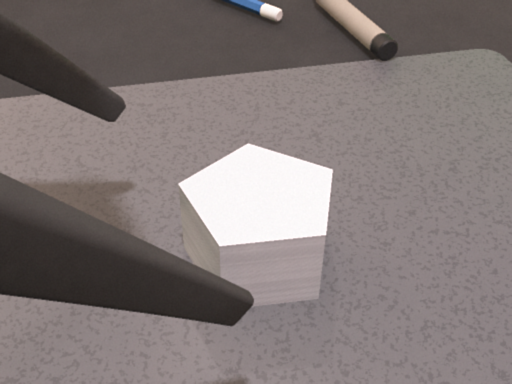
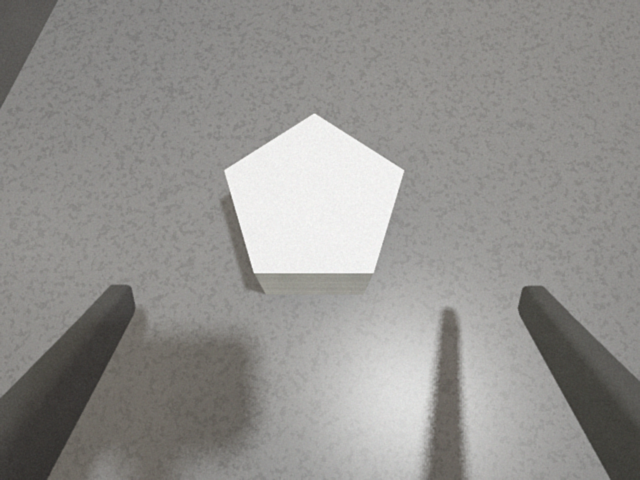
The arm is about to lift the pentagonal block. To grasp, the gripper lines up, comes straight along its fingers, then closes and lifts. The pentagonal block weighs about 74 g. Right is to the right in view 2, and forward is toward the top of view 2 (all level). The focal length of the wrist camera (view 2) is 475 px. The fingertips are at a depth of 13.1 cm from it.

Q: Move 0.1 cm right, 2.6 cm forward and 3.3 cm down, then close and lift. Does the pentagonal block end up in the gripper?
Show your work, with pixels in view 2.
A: Open fingertips: [181, 241] and [477, 242]
Their height above the table: 1.8 cm
Way in: clear.
The fingers overlap it by 2.3 cm from their tips.
Width at the pads: 4.8 cm
Once gripped, the pads press on it about 20° from head-on.
Weight: about 74 g
Center of mass: [314, 215]
The pads can hold that.
Answer: Yes
